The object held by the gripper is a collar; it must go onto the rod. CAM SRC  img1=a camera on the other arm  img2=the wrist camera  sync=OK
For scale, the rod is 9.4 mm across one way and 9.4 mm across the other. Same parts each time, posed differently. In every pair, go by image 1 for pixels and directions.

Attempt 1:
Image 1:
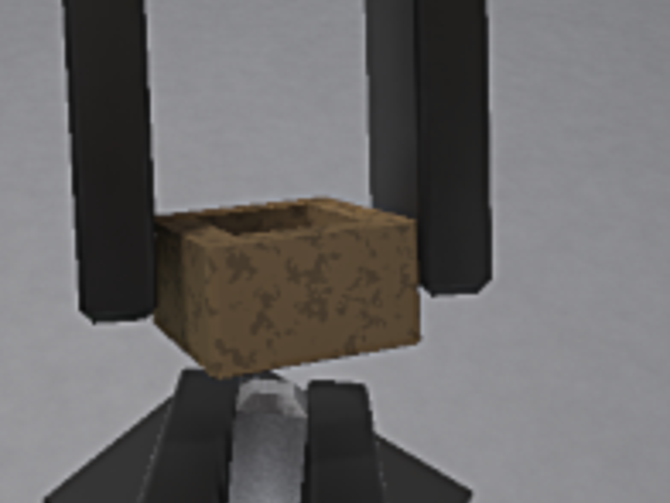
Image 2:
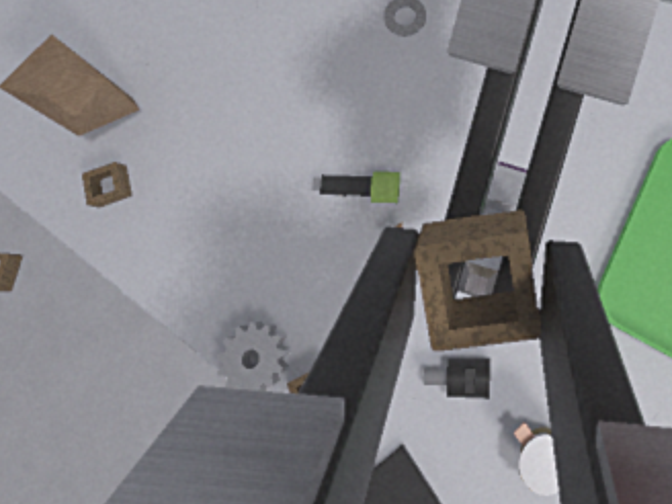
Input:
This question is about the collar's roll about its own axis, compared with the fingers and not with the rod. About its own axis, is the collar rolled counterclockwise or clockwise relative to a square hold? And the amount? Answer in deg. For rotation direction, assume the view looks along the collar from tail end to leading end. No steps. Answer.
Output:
12 deg counterclockwise

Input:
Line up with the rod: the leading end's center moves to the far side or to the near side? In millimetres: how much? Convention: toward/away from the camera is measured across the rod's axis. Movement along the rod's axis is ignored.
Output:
11 mm to the far side

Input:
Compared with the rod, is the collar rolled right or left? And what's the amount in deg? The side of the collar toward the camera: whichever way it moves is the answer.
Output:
23 deg right

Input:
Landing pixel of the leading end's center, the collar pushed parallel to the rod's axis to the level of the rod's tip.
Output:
(273,415)

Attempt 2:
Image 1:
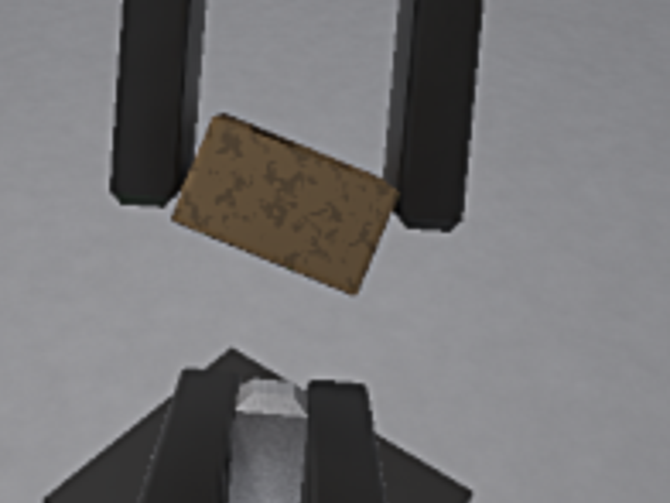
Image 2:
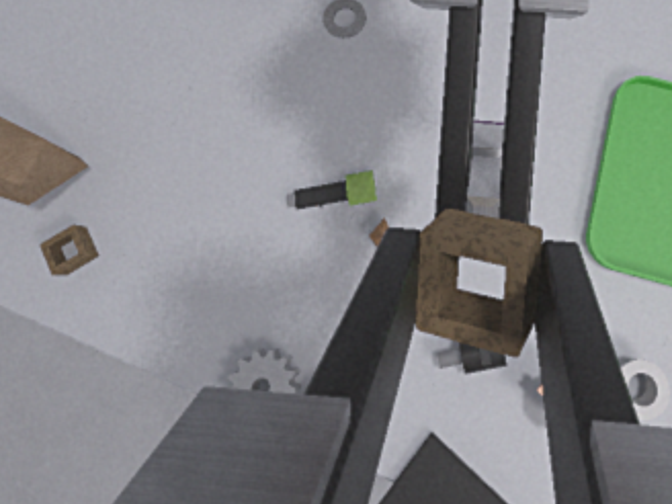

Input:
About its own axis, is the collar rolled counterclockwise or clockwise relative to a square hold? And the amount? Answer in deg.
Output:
0 deg

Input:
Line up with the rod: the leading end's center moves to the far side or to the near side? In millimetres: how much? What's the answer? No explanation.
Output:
6 mm to the near side

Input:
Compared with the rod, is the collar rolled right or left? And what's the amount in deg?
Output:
0 deg

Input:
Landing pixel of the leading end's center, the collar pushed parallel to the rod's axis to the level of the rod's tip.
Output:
(255,370)

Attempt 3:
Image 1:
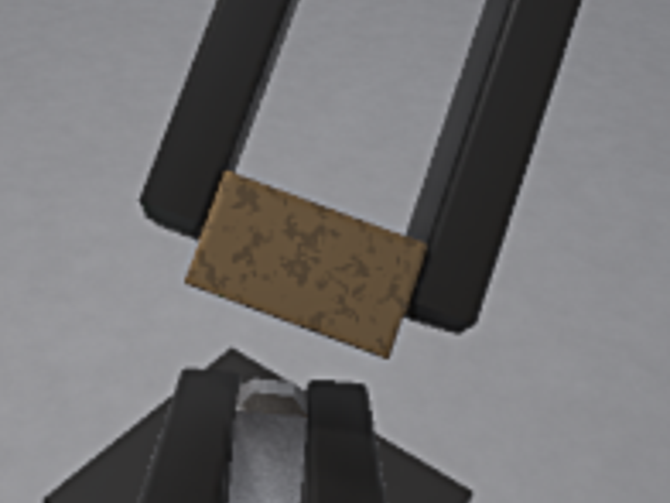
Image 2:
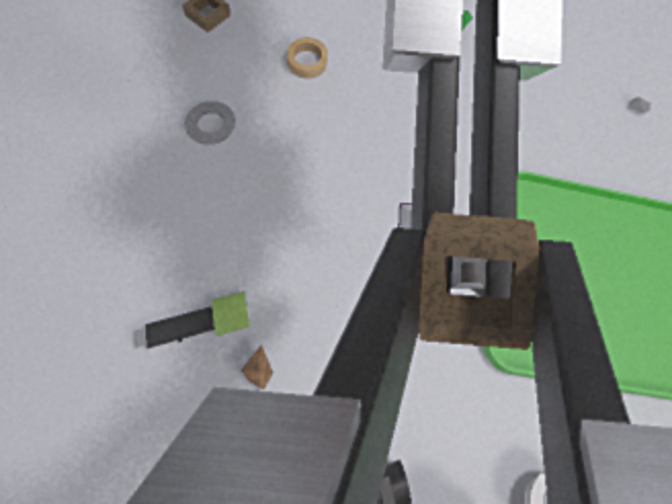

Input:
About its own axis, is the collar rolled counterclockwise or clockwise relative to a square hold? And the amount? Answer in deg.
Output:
0 deg

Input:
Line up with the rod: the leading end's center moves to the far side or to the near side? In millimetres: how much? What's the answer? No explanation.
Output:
4 mm to the far side

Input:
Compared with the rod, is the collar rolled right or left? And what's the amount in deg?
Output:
0 deg

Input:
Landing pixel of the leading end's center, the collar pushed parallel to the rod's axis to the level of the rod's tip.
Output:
(275,397)

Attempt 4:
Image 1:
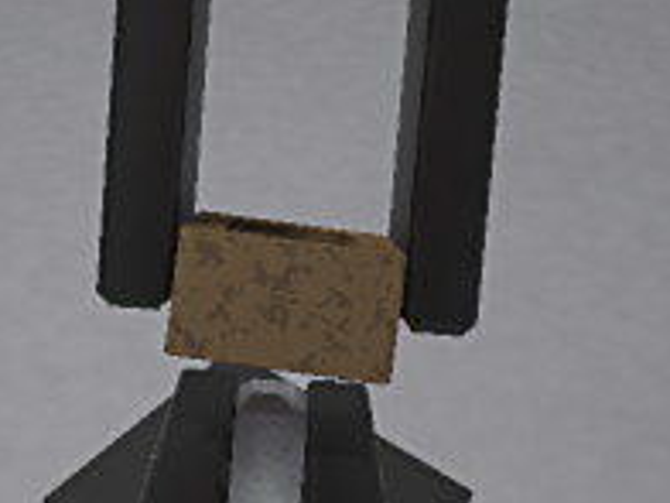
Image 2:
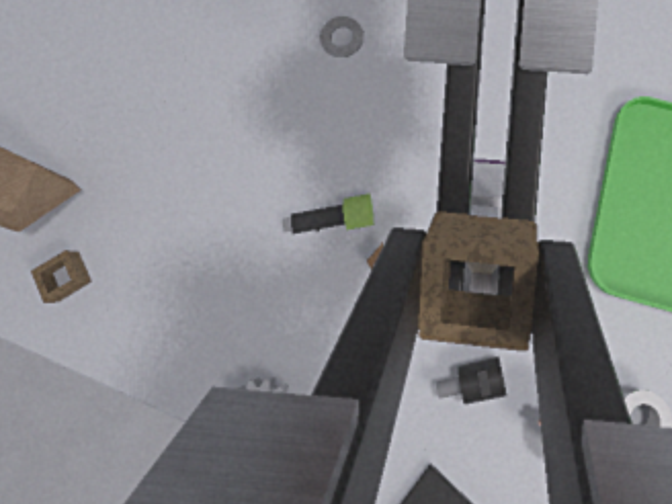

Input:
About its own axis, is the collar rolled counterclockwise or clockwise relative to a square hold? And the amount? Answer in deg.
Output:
0 deg

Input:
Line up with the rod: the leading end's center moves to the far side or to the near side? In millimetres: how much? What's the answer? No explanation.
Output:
9 mm to the far side

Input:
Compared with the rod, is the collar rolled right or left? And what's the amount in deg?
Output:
0 deg

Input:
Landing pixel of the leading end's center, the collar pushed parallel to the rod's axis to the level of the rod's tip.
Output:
(272,410)
